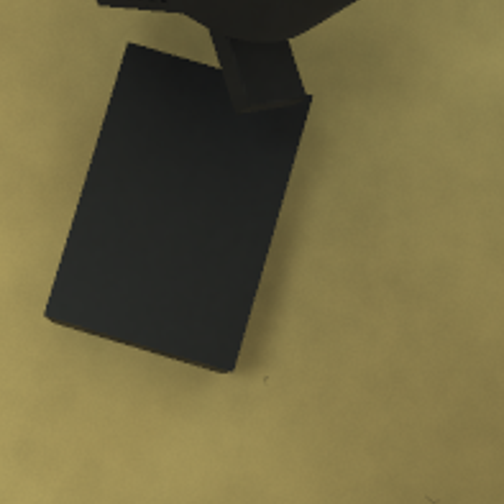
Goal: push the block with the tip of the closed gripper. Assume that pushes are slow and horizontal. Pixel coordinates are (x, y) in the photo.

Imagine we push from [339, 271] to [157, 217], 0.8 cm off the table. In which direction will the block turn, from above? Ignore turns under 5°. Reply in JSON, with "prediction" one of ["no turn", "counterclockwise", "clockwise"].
{"prediction": "no turn"}
